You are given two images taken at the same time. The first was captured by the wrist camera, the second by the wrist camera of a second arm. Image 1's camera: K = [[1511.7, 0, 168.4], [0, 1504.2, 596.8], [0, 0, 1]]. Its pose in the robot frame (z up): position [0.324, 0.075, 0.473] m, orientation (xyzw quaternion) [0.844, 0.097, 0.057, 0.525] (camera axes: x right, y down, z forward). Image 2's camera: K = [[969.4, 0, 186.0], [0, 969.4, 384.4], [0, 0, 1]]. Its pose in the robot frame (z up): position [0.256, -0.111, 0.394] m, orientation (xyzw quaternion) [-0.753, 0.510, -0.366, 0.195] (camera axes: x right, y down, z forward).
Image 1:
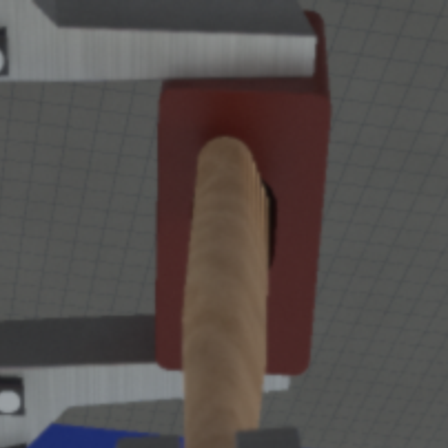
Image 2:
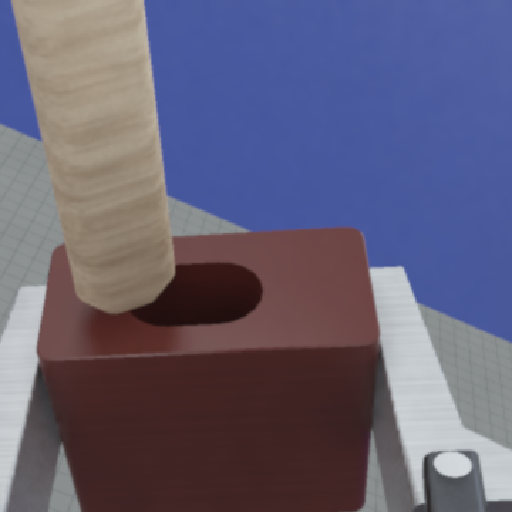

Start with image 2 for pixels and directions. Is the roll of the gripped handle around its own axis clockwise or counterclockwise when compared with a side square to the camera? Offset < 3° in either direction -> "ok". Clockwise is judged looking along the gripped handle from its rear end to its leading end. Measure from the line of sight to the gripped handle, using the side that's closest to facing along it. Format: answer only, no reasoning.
counterclockwise
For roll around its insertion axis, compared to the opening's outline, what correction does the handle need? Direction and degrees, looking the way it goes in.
Clockwise 23°
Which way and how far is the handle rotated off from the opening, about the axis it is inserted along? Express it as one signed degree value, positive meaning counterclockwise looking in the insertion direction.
+23°
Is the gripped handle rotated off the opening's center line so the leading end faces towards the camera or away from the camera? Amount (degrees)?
0°
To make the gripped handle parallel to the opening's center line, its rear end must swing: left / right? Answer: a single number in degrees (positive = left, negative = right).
0
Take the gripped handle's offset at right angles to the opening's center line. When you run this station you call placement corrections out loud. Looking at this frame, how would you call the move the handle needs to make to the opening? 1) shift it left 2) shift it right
2
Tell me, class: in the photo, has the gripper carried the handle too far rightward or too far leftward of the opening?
It has carried it too far leftward.
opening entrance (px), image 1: (233, 230)
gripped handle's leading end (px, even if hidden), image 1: (233, 173)
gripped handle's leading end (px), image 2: (128, 298)
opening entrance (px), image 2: (193, 293)
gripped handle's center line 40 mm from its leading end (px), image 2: (88, 62)
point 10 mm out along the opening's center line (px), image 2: (188, 243)
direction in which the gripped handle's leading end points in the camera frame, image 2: [0.08, 0.68, 0.73]
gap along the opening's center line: 0.0 cm
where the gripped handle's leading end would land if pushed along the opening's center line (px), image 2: (128, 298)
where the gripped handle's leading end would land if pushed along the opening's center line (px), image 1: (233, 172)
